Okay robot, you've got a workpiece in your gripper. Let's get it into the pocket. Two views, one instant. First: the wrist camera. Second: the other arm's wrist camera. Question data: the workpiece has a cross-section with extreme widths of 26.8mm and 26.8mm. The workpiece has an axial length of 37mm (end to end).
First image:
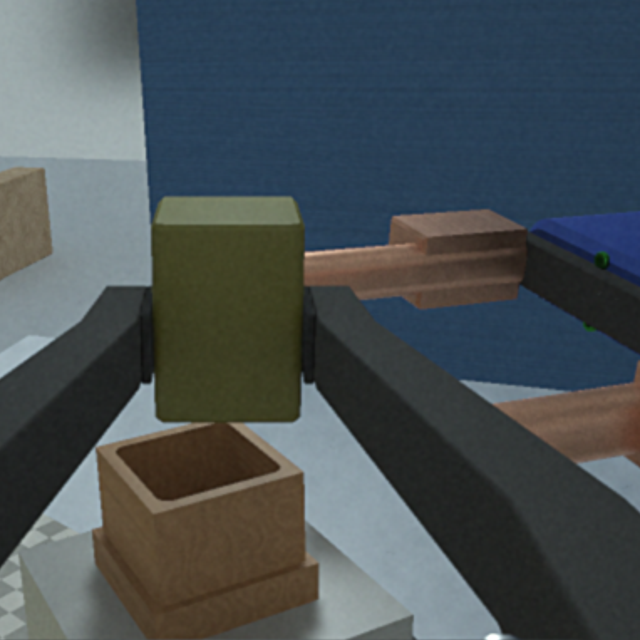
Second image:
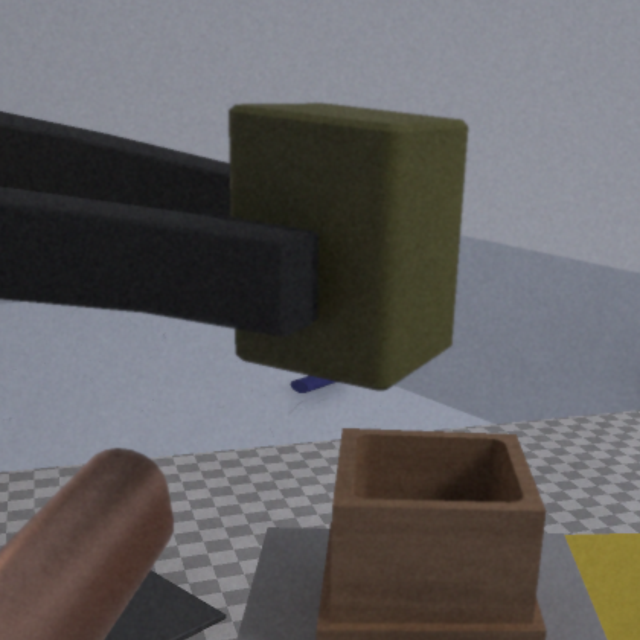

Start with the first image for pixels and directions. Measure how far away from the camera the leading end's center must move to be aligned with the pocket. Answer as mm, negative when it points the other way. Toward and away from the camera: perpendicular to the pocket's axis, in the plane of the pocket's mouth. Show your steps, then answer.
The first image: leading end at (227, 397), pocket at (196, 458)
The second image: leading end at (349, 353), pocket at (435, 465)
Let g be the gap along the axis, d the offset away from the first image's camera, and s the offset to the right in the first image
s ≈ 7.0 mm
In the first image it looks 11.4 mm out along the axis: 0.89 g + 0.45 d - 0.01 s = 11.4
In the second image it looks -15.2 mm across the axis (right is positive): 0.94 d - 0.34 s = -15.2
Solving: g = 19.8 mm, d = -13.6 mm
Answer: +13.6
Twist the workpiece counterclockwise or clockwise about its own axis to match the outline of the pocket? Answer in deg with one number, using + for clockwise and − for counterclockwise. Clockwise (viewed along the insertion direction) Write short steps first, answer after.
Across its leading end, its midline runs from (163, 397) to (292, 397)
Matched to the pocket, that would run from (168, 408) to (283, 386)
So it's rolled about 26° clockwise
Answer: -26
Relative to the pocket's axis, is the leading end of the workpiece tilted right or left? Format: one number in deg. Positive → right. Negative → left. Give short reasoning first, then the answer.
Leading end at (227, 397)
30 mm back along its center line: (227, 247)
If it were straight, that would be at (221, 247)
The difference has a component of 6.5 px right
At about 5.4 px/mm, that's 6.5 / 5.4 = 1.2 mm
Its top leans asin(1.2 / 30) = 2° that way, so its leading end points left
Answer: -2
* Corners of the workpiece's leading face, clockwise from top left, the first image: (167, 374), (288, 374), (296, 423), (159, 423)
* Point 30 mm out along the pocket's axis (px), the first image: (188, 326)
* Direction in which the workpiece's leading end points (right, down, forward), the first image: [0.00, 0.96, 0.29]
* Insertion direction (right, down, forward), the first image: [0.04, 0.95, 0.31]
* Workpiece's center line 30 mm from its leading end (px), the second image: (354, 162)
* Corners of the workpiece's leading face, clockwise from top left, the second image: (237, 359), (321, 322), (449, 348), (383, 392)
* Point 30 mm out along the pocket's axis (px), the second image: (446, 296)
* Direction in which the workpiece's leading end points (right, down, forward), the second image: [-0.09, 0.92, 0.39]
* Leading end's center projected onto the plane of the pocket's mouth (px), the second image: (346, 465)
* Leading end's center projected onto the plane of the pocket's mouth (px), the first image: (231, 488)
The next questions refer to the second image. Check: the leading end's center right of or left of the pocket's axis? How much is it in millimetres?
Left, 15.3 mm
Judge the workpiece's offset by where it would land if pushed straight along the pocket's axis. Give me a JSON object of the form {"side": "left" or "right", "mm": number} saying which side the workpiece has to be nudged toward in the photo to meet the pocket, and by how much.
{"side": "right", "mm": 15.3}
